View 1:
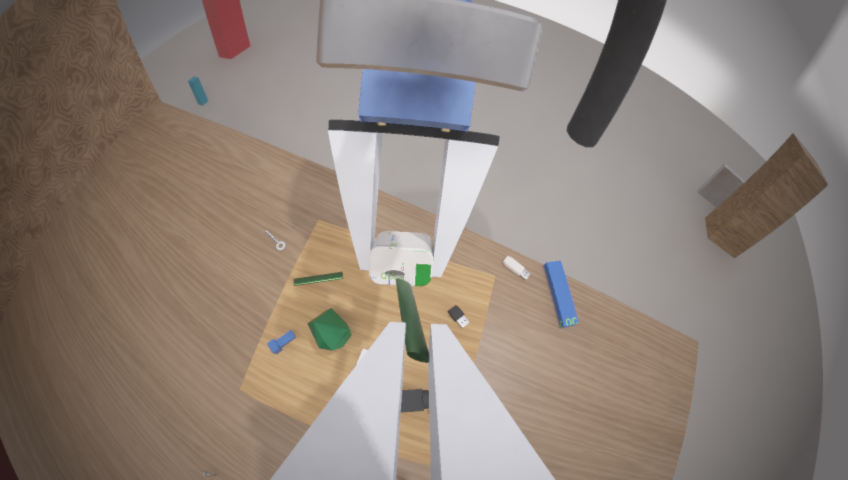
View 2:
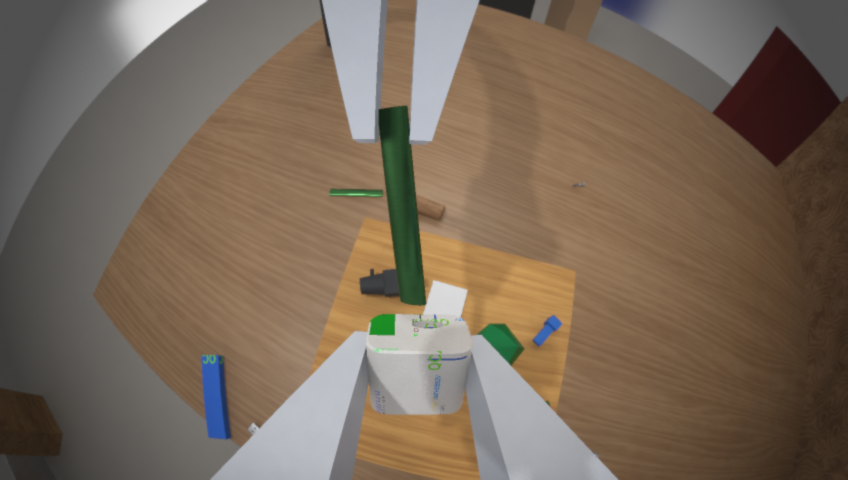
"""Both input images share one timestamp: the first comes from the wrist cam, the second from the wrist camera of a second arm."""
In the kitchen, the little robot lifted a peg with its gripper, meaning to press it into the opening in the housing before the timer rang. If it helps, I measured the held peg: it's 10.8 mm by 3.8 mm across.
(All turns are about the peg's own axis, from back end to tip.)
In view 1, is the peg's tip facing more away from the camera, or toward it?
away
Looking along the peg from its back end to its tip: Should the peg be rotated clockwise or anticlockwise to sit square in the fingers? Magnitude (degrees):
27° anticlockwise
